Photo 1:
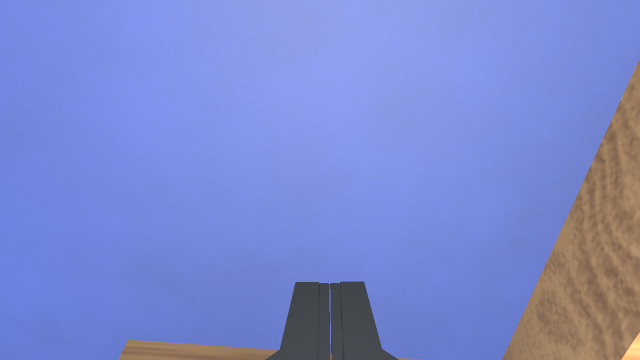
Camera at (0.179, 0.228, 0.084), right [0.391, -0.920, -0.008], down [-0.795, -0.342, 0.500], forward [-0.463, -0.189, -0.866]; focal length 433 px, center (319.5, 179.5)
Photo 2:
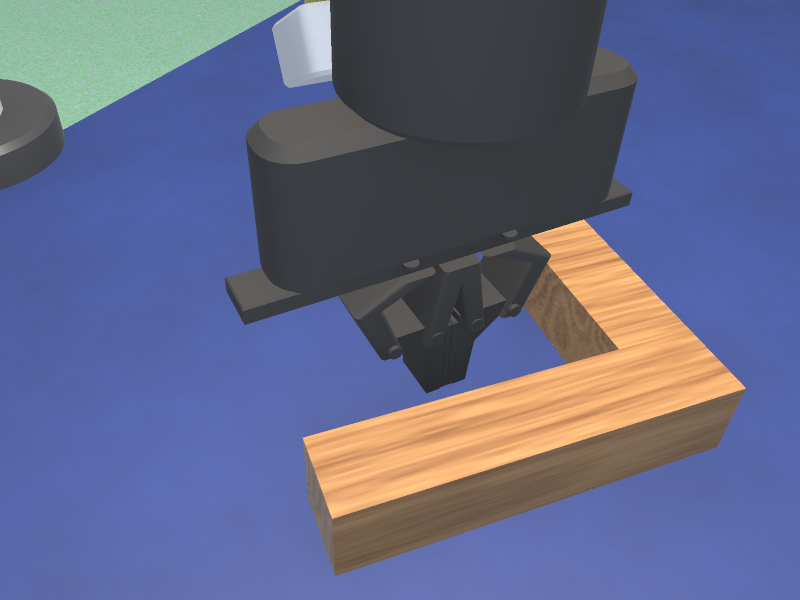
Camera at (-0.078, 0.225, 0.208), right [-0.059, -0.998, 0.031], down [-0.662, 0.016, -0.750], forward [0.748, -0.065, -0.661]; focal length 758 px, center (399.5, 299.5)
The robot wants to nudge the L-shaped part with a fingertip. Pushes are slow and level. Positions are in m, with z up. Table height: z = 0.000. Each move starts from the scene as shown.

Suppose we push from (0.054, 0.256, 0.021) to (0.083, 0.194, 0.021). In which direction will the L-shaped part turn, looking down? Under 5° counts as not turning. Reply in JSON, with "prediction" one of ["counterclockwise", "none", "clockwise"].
{"prediction": "none"}

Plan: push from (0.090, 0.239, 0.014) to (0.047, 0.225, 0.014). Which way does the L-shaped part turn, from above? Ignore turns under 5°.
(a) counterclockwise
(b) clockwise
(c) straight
a

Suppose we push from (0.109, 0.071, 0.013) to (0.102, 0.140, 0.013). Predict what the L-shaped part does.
It slides along with almost no turn.

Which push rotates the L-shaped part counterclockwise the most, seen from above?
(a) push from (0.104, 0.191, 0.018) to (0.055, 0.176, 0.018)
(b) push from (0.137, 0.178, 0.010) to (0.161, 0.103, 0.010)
(a)
